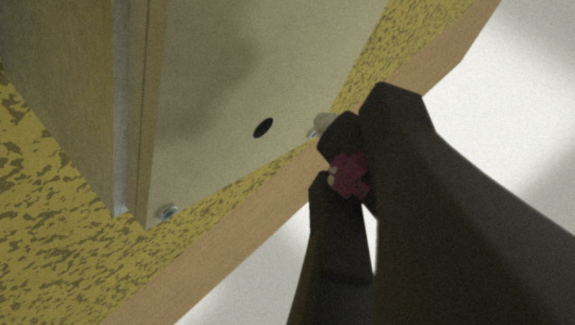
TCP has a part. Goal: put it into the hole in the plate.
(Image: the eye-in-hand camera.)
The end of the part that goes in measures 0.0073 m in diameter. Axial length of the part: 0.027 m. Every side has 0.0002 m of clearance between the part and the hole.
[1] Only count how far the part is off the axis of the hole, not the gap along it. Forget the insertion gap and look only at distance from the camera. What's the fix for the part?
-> Move it away from the camera.
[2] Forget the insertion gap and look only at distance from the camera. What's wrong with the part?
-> Too close to the camera.
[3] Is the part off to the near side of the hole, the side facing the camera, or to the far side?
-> near
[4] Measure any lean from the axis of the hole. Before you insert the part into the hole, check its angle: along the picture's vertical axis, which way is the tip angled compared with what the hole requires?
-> Down
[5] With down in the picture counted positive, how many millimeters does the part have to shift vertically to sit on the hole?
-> 11.5 mm
